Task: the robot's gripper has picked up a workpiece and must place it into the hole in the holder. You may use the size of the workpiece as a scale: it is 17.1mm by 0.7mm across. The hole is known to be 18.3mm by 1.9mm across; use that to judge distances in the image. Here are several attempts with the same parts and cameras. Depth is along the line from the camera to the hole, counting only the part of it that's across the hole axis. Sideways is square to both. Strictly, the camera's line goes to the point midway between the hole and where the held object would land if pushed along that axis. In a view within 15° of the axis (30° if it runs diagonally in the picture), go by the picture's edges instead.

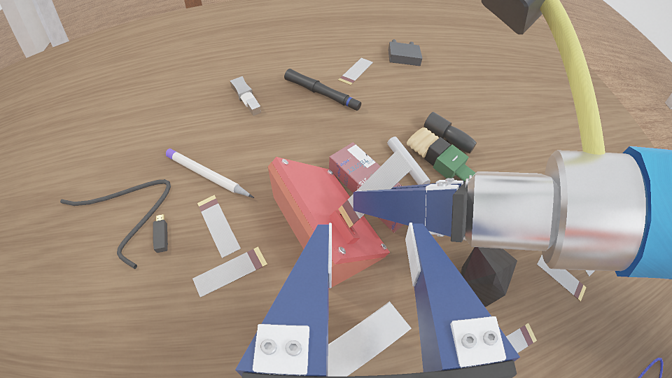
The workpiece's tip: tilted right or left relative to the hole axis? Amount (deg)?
left, 1°

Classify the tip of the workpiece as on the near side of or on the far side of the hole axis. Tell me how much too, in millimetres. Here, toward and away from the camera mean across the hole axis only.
far side, 0.8 mm

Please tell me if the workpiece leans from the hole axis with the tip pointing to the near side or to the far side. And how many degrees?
0°

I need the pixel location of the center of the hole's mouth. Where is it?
(347, 223)

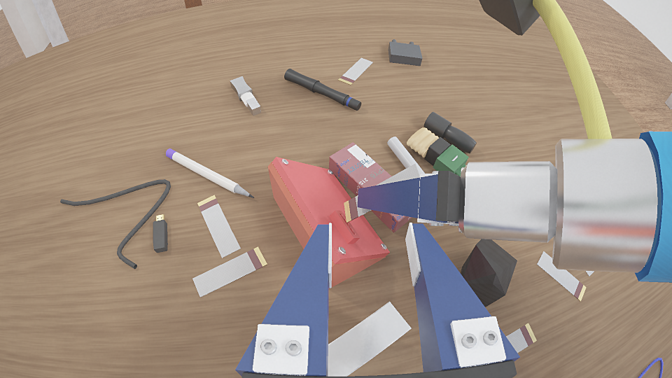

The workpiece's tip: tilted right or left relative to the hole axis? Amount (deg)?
left, 16°

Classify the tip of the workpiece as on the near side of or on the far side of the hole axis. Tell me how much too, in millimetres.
far side, 5.4 mm

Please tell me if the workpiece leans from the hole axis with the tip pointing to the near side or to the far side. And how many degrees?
far side, 3°

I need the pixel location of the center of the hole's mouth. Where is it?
(347, 223)

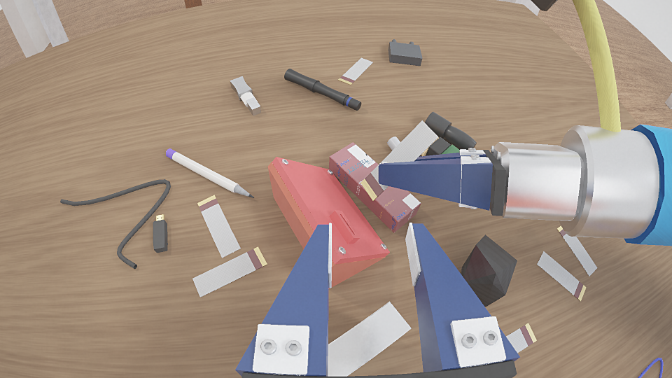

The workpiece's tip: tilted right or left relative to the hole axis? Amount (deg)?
left, 1°

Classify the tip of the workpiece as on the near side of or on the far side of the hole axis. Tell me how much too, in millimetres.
far side, 2.7 mm

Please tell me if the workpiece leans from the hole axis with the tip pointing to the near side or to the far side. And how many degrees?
near side, 3°

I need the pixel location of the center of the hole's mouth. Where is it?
(347, 223)

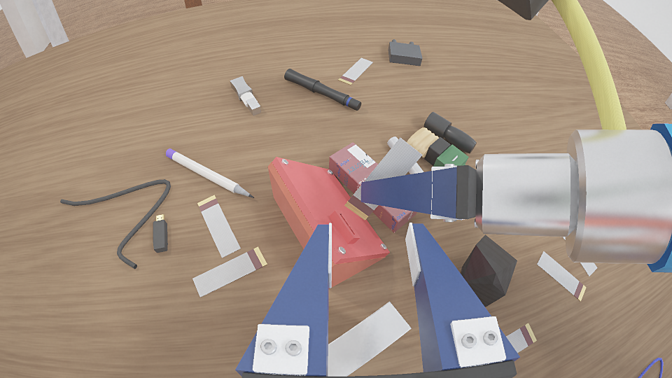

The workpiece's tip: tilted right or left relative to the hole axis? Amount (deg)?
right, 3°

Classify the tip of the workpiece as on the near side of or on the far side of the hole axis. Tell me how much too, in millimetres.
near side, 4.2 mm

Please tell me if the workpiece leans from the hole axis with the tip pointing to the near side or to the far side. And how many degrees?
far side, 6°

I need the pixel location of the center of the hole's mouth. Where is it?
(347, 223)

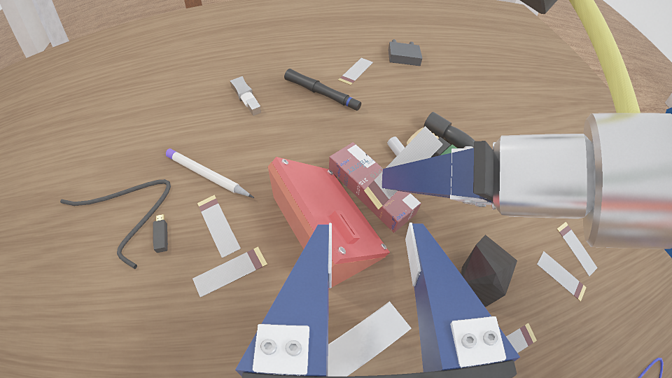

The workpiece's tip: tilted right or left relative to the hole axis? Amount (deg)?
0°

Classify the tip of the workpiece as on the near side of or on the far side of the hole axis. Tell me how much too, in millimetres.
0.0 mm

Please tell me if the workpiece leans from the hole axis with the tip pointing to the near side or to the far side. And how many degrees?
0°

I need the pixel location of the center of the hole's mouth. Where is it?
(347, 223)

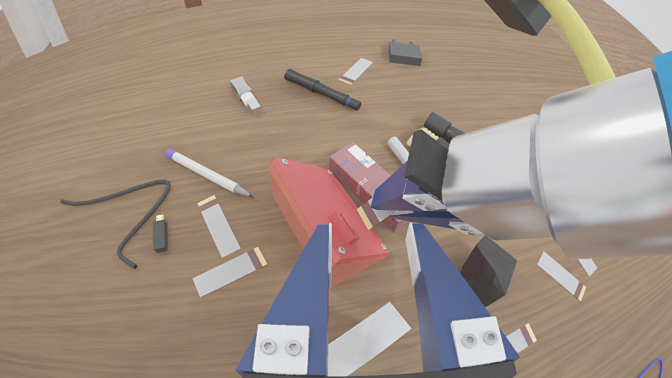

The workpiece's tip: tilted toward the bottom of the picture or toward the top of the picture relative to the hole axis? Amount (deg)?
up, 8°

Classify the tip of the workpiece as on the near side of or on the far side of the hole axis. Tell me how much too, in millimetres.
far side, 2.3 mm

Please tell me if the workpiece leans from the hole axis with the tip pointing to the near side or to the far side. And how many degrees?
near side, 2°

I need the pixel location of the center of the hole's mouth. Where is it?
(347, 223)

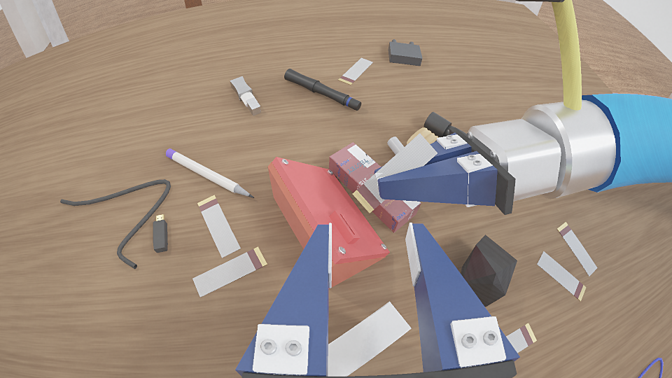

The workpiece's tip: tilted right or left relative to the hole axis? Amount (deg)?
left, 4°

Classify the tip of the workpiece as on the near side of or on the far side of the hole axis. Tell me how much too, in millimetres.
near side, 3.6 mm

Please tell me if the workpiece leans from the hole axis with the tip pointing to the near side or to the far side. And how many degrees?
near side, 9°

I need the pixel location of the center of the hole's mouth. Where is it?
(347, 223)

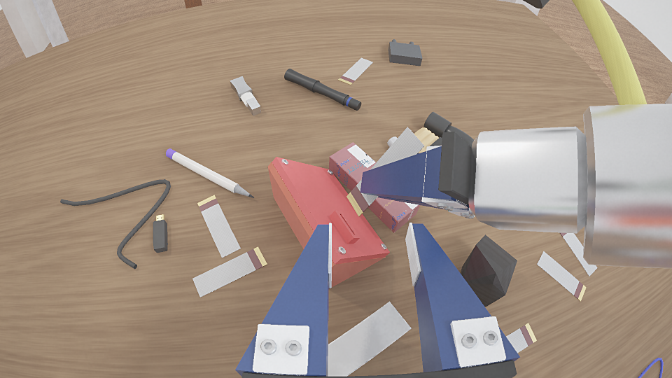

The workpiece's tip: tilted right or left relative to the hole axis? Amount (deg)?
right, 2°

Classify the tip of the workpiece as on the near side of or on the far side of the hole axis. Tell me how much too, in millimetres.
near side, 15.3 mm

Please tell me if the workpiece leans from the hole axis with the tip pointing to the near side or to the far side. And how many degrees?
far side, 4°

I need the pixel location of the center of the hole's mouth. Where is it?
(347, 223)
